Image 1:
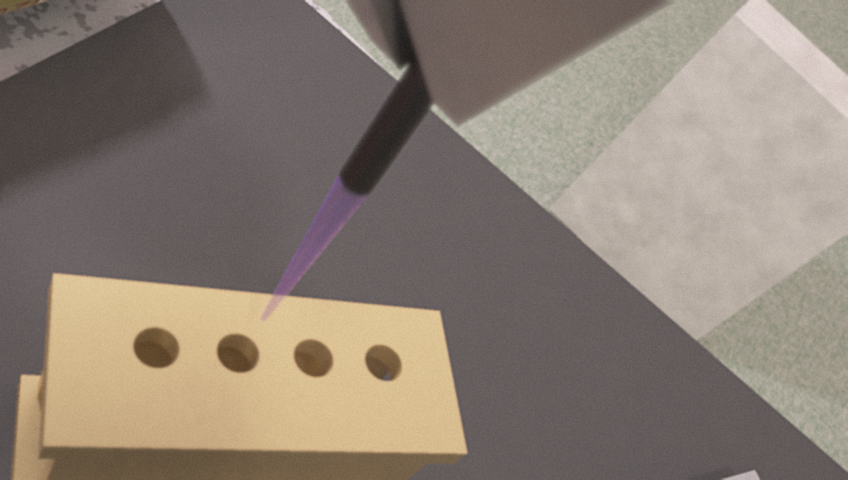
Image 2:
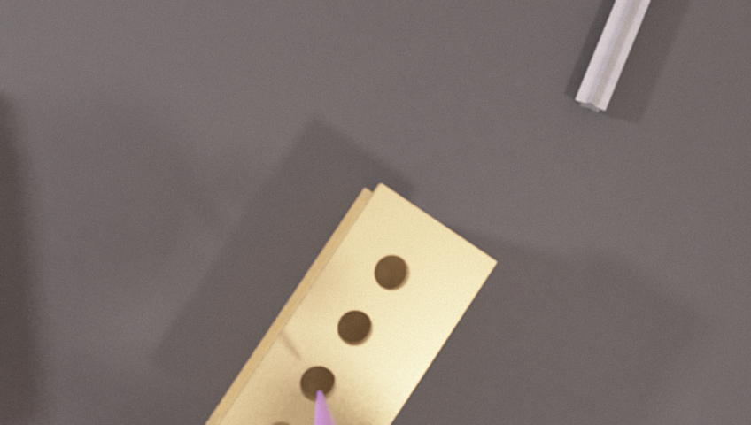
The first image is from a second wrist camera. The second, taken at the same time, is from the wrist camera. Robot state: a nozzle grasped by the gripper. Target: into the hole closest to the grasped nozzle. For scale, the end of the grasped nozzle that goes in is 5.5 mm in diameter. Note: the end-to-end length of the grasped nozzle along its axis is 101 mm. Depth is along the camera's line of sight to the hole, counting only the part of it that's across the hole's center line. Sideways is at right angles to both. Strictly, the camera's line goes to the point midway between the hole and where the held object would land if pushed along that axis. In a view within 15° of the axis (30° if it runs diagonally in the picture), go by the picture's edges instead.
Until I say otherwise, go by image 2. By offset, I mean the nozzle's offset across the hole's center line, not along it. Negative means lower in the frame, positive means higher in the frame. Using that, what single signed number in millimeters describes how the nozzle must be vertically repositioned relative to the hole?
-0.8 mm
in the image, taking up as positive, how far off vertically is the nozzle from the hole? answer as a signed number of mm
+0.8 mm
